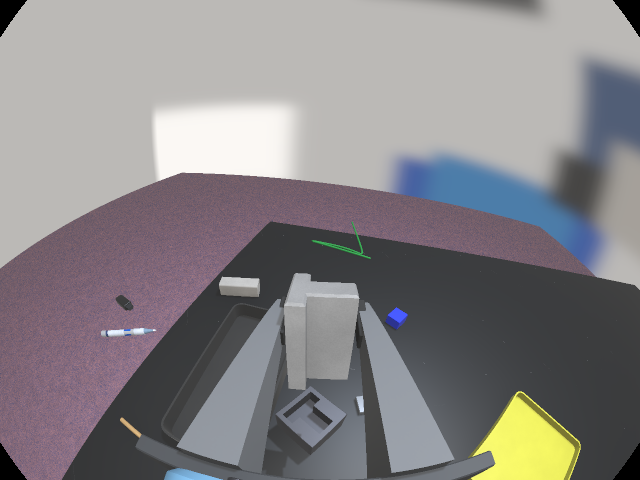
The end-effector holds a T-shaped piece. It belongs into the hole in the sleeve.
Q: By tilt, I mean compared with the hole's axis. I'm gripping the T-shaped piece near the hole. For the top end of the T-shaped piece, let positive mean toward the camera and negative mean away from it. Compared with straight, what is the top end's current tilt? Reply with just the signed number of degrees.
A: -11
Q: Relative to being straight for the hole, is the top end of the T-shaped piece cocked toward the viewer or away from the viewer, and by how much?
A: Away from the viewer, 11°
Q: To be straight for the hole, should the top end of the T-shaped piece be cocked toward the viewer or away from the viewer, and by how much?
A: Toward the viewer, 11°
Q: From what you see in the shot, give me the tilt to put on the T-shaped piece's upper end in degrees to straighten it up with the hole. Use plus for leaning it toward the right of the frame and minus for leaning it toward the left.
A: 3°
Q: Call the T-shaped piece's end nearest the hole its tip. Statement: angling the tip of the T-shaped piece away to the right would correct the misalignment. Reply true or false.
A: false
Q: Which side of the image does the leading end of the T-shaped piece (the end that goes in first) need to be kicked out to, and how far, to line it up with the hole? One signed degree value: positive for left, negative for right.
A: 3°
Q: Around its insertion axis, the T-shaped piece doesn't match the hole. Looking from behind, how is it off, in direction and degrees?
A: Counter-clockwise by 40°
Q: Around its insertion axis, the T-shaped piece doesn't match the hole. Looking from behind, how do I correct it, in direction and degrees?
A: Clockwise by 40°
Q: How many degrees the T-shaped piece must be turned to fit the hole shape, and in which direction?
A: 40° clockwise
